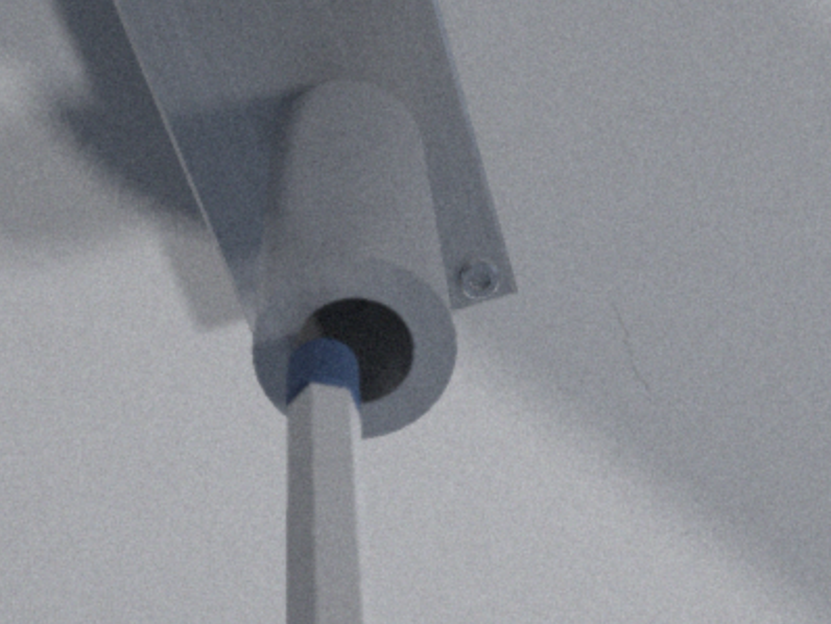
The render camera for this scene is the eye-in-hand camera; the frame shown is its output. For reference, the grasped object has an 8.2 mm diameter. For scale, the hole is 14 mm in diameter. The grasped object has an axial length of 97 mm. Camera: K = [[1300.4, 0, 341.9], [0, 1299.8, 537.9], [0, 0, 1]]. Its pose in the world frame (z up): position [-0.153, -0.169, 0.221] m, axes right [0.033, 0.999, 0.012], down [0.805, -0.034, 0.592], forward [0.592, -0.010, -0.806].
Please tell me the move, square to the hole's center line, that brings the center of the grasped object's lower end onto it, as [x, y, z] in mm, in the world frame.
[-0.6, 3.8, 0.0]

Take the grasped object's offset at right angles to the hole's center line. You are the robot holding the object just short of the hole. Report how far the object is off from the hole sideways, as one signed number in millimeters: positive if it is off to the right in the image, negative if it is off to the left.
-3.8 mm

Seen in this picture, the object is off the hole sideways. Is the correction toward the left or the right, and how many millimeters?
Toward the right, 3.8 mm

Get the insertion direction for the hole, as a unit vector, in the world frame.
[0.00, 0.00, -1.00]

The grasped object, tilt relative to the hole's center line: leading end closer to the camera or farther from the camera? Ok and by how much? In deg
4° closer

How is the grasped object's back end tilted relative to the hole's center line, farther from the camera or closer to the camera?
Farther

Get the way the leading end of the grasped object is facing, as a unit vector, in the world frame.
[-0.07, -0.02, -1.00]

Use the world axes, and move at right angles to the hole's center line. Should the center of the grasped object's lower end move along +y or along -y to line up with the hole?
+y

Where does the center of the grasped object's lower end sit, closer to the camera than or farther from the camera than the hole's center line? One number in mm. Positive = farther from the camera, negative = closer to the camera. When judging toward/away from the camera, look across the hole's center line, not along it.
+0.7

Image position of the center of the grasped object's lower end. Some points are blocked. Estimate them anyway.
(322, 364)

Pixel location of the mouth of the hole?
(354, 352)

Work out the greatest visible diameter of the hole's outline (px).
120

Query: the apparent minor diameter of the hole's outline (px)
106

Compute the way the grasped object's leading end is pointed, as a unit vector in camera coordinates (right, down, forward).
[-0.03, -0.65, 0.76]

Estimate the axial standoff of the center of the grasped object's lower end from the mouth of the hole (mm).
1.4

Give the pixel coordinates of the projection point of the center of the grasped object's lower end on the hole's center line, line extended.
(354, 358)

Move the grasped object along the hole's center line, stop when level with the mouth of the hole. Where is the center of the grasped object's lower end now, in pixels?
(322, 358)
